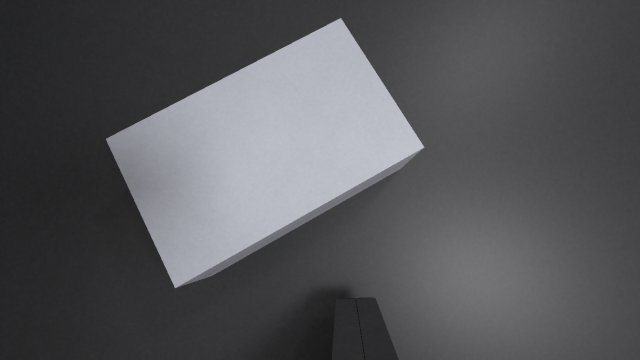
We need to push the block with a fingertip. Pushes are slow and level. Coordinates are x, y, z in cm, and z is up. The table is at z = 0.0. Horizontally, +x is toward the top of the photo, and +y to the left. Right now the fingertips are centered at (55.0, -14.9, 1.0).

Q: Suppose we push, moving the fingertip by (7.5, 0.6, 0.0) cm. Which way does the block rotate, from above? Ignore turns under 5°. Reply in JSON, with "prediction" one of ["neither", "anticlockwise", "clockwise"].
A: {"prediction": "anticlockwise"}

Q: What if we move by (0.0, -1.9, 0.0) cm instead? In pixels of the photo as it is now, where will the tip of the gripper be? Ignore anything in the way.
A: (412, 306)
